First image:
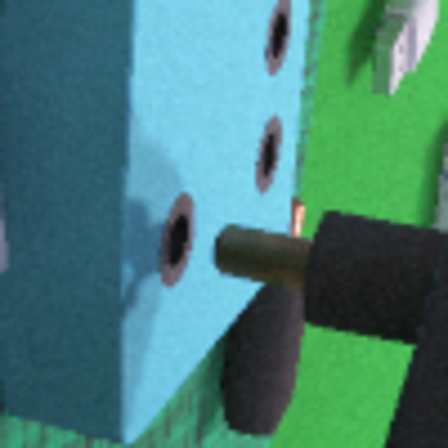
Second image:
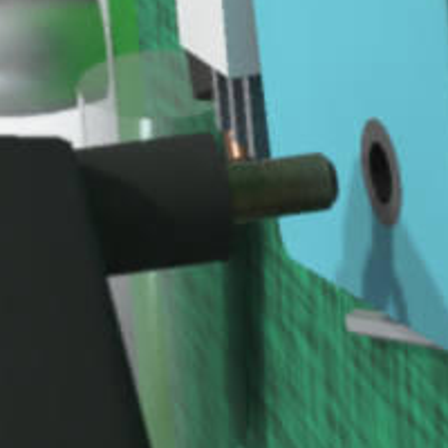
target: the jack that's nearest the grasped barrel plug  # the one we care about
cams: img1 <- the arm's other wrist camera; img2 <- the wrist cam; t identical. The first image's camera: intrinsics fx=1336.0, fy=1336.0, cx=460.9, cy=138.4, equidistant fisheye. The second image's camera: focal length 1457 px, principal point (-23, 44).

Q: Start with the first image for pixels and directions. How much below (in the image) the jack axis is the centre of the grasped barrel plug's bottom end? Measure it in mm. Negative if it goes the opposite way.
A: -0.1
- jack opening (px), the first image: (177, 240)
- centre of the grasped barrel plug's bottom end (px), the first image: (218, 247)
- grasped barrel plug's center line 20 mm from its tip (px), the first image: (404, 283)
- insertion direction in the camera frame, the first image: [-0.98, -0.17, 0.13]
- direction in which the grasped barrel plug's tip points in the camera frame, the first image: [-0.98, -0.17, 0.13]
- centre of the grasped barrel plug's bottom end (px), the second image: (331, 180)
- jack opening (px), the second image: (380, 172)
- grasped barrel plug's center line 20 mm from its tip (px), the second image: (121, 208)
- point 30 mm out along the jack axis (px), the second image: (64, 215)
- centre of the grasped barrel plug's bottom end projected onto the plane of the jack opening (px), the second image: (380, 173)
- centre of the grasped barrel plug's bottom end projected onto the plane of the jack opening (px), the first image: (177, 239)
